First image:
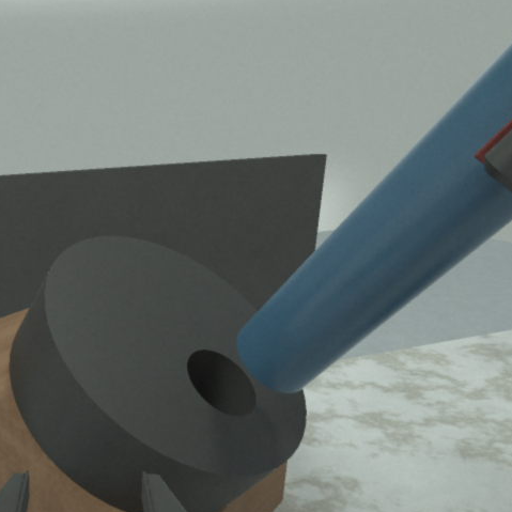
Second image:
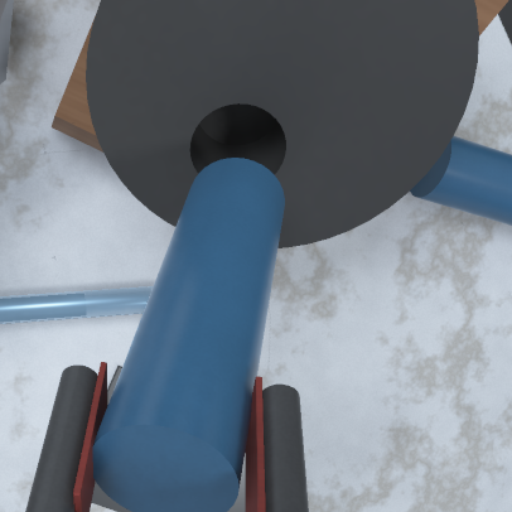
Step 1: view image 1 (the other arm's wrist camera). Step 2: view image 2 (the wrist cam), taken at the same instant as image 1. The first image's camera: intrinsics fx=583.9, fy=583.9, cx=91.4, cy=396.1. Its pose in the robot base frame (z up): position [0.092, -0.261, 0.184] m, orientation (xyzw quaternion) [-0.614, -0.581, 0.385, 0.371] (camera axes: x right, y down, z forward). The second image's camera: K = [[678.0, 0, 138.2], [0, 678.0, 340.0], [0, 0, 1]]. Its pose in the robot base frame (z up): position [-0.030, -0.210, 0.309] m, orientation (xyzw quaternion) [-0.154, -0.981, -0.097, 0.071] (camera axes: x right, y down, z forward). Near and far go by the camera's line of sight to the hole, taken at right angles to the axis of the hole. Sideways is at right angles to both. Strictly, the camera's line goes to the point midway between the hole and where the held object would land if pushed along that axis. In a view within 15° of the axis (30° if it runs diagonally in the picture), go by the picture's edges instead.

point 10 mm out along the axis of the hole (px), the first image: [238, 365]
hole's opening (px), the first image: [222, 381]

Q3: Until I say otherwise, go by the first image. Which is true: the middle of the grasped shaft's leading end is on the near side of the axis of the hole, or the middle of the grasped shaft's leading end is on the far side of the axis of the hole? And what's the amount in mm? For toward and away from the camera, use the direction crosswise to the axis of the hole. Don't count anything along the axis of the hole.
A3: far side, 3 mm

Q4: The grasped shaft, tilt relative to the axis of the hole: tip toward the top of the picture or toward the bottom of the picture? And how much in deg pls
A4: 0 deg
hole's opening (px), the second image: [237, 149]
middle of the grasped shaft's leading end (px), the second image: [236, 202]
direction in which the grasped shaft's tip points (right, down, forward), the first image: [-0.36, 0.50, 0.79]
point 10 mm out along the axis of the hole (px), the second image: [237, 165]
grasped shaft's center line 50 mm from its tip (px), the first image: [382, 255]
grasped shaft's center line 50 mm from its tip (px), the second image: [209, 301]

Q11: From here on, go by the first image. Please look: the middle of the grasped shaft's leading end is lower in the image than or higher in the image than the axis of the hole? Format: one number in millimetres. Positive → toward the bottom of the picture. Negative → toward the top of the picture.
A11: 6

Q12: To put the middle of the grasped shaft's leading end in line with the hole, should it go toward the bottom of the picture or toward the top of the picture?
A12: up

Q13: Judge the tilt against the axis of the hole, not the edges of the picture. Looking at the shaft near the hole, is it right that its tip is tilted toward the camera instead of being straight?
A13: No

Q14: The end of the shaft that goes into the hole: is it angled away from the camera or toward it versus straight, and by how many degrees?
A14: Away from the camera, 8°
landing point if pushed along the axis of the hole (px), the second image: [236, 168]
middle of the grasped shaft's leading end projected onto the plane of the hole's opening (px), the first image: [237, 390]
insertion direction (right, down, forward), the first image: [-0.43, 0.57, 0.70]
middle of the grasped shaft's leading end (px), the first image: [273, 357]

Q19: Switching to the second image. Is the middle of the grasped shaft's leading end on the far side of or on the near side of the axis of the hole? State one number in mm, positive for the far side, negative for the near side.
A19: 7
